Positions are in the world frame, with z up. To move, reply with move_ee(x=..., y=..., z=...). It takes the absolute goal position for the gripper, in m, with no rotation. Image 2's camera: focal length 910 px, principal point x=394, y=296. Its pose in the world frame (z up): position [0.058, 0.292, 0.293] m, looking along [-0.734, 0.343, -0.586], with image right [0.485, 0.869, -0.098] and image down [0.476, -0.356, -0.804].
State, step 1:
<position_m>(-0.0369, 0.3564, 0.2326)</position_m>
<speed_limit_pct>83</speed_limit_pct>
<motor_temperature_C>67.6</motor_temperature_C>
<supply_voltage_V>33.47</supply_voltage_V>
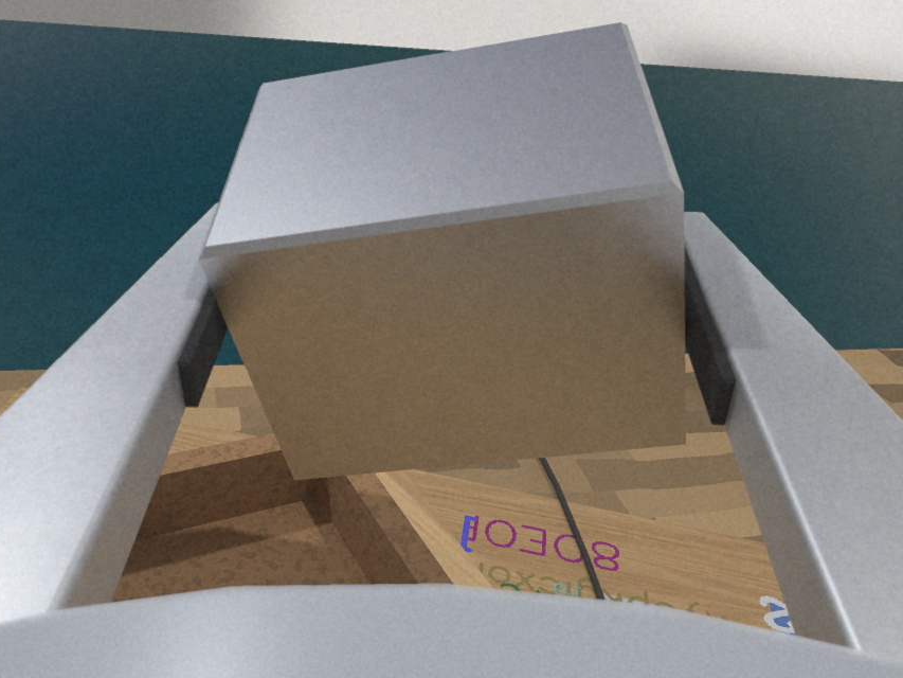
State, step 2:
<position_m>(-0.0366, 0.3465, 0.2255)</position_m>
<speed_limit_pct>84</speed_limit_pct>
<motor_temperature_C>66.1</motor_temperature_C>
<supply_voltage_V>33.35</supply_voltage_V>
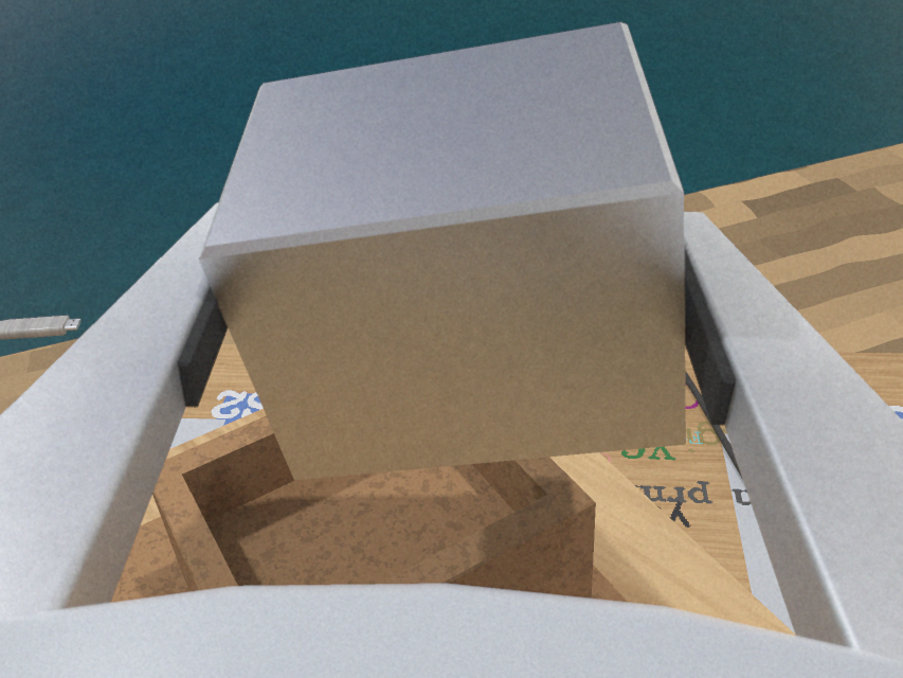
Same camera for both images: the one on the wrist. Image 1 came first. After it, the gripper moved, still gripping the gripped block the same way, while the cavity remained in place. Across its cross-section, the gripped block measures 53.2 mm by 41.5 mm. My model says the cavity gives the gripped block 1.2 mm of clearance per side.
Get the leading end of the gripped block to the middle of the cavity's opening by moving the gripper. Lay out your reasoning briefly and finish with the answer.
Now at (-0.0366, 0.3465, 0.2255)
Move by (-0.0217, -0.0155, -0.0377)
x: -0.0366 - 0.0217 = -0.0583
y: 0.3465 - 0.0155 = 0.3310
z: 0.2255 - 0.0377 = 0.1878
Answer: move_ee(x=-0.0583, y=0.3310, z=0.1878)
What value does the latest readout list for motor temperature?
66.1 C
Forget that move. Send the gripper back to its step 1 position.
move_ee(x=-0.0369, y=0.3564, z=0.2326)
